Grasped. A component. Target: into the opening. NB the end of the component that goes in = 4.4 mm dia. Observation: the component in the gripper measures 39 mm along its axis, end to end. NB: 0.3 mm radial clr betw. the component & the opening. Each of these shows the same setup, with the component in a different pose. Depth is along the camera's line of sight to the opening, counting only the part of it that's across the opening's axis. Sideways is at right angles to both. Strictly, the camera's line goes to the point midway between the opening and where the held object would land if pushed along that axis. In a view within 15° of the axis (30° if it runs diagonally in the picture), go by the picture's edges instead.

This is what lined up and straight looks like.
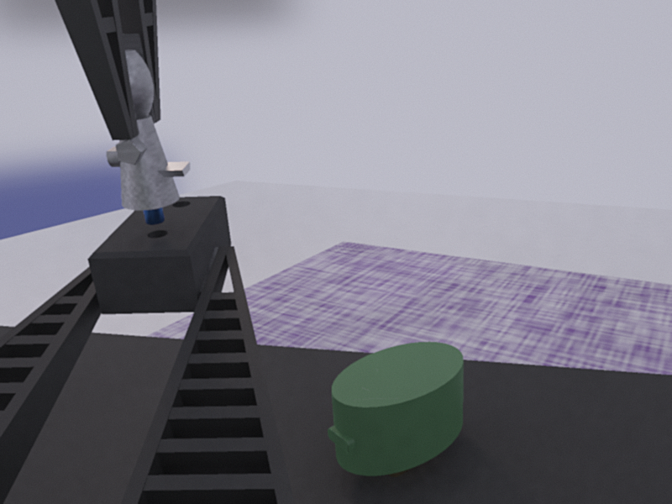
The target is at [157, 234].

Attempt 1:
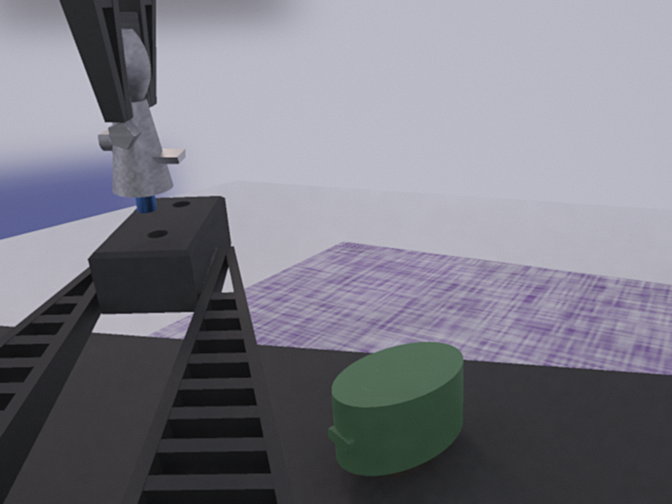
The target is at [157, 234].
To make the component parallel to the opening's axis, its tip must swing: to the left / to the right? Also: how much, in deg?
2° right
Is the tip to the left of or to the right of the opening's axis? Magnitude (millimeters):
1.3 mm left
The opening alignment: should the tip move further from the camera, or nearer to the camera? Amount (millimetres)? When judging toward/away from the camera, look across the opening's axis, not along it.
3.6 mm further
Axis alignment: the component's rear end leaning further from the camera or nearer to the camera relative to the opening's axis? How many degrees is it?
1° nearer
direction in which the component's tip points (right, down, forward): [0.00, 0.90, 0.43]

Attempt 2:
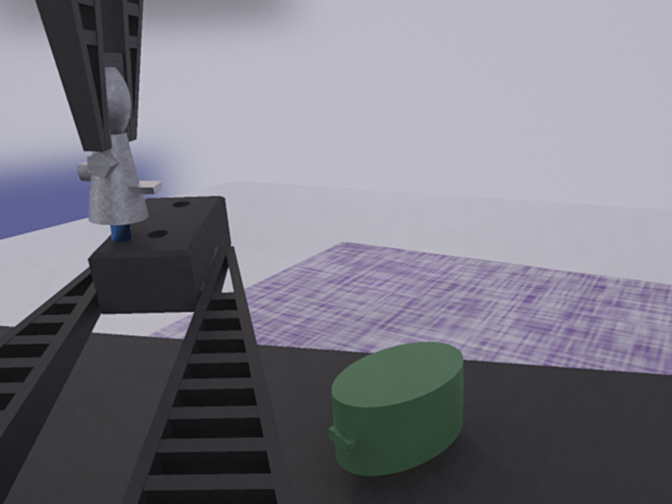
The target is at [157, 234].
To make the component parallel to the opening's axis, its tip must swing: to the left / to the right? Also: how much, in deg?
6° right
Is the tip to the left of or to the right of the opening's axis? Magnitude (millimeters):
8.3 mm left
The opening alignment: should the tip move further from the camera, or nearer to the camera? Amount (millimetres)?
0.5 mm further
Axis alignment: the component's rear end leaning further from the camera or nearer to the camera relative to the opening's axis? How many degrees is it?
5° further
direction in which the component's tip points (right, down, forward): [-0.02, 0.95, 0.32]

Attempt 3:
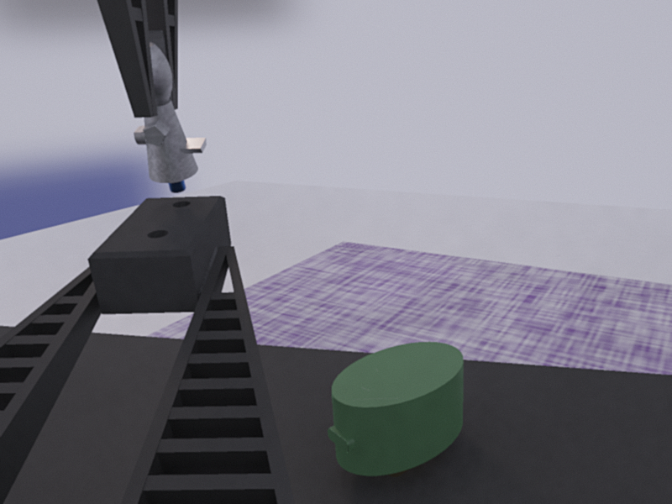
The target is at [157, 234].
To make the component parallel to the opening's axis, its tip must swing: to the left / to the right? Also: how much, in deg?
4° left
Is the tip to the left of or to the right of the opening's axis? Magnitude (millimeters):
7.1 mm right
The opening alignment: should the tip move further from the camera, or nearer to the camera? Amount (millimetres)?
22.0 mm nearer
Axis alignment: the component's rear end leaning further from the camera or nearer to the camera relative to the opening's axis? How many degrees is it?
9° nearer
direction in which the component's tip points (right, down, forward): [0.05, 0.82, 0.57]

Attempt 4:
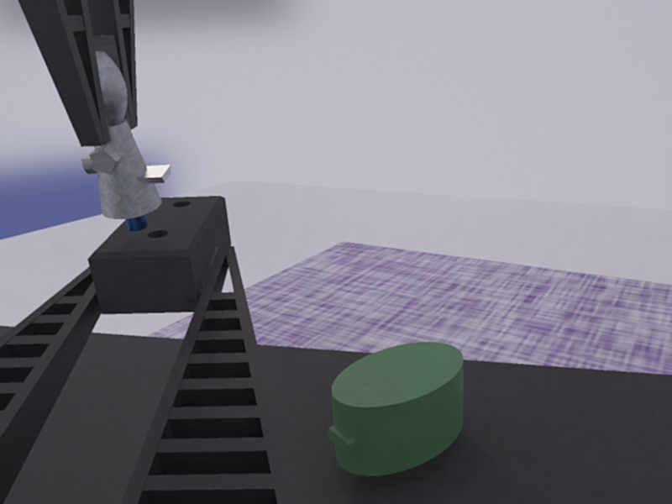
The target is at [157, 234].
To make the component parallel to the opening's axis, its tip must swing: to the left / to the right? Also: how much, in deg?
3° left
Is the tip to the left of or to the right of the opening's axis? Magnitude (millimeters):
4.1 mm left
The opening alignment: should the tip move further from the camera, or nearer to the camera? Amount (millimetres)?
3.2 mm further
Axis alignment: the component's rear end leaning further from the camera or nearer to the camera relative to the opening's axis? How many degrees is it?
4° nearer
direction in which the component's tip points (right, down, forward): [0.06, 0.86, 0.50]

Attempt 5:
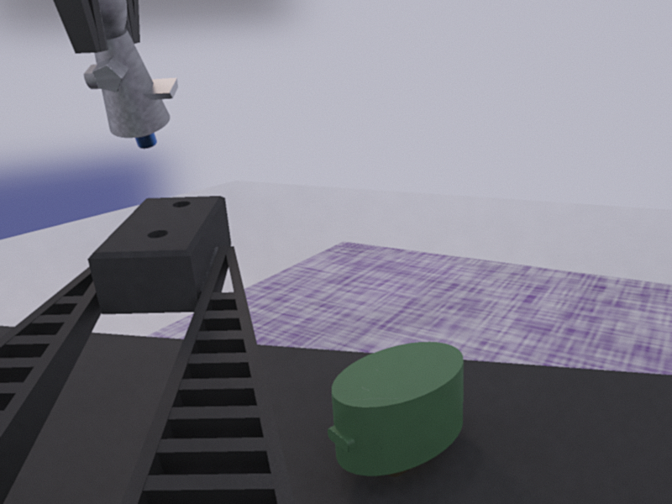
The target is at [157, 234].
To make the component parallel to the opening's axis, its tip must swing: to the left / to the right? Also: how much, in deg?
7° left
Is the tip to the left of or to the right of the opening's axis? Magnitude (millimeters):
1.6 mm right
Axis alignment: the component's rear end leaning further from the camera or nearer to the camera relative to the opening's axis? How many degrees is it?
16° nearer
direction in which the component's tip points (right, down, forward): [0.07, 0.74, 0.67]
